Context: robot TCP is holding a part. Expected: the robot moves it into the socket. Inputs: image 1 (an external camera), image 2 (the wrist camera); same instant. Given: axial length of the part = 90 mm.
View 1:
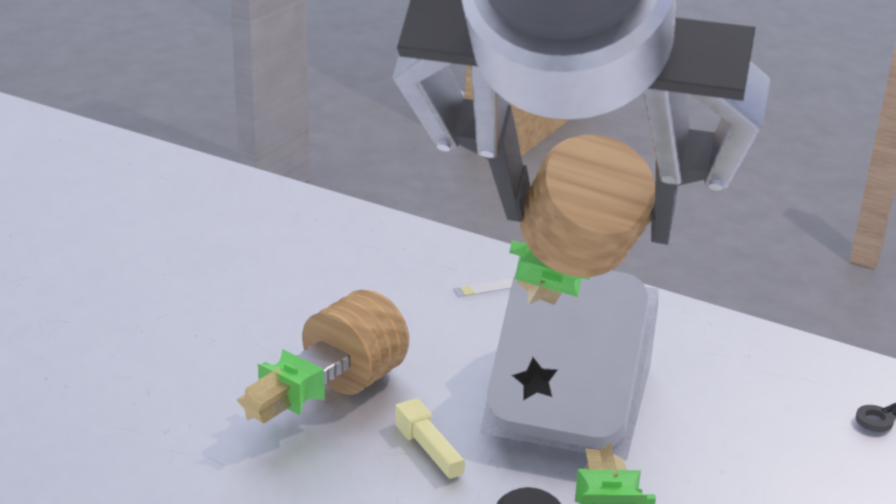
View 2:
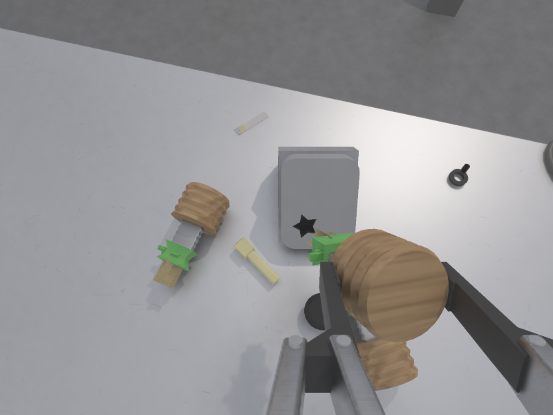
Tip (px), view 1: [538, 288]
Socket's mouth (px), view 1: [535, 379]
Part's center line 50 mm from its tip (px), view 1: [570, 234]
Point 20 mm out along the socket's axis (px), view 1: [532, 366]
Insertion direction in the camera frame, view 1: [0.14, 0.39, 0.91]
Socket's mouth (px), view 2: [305, 226]
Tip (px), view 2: [319, 240]
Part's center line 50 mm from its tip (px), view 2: [359, 265]
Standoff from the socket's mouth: 72 mm
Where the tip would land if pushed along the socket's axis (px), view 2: [310, 207]
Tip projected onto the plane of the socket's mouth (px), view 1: [550, 345]
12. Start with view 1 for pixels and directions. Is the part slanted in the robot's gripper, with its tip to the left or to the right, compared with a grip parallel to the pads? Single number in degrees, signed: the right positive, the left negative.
-17.5
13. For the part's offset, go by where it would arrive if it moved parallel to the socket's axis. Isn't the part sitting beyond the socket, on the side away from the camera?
Yes
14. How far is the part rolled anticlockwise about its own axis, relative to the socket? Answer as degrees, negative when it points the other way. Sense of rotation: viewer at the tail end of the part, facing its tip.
0.8
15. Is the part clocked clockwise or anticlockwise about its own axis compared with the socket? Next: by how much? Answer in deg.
Anticlockwise, 0.8 degrees
